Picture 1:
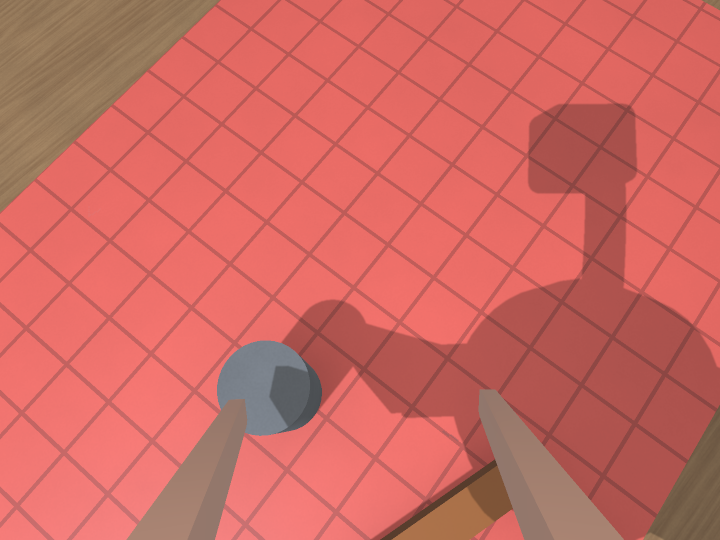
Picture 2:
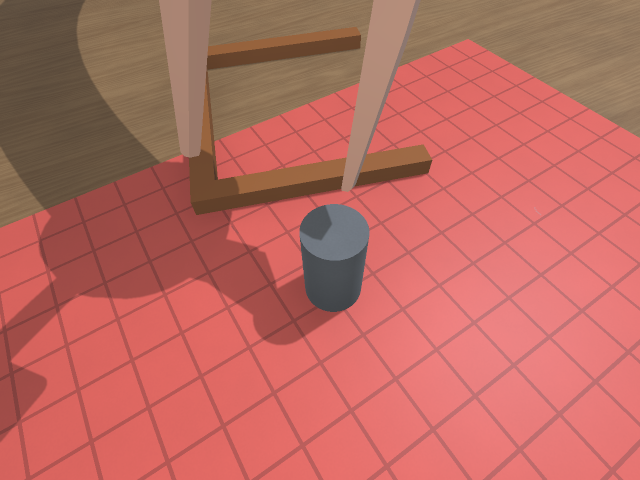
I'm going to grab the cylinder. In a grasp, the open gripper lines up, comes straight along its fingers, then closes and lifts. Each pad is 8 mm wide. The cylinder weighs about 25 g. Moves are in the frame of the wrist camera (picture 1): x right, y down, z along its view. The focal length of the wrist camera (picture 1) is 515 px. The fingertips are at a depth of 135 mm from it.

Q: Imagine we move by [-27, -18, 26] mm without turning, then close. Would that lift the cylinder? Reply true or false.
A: false

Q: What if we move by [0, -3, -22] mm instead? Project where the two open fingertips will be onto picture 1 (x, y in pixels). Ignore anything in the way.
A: [223, 423] and [502, 412]

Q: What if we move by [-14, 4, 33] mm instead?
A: [226, 394] and [413, 386]

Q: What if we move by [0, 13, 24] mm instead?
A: [263, 430] and [461, 423]

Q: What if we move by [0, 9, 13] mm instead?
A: [256, 428] and [468, 419]
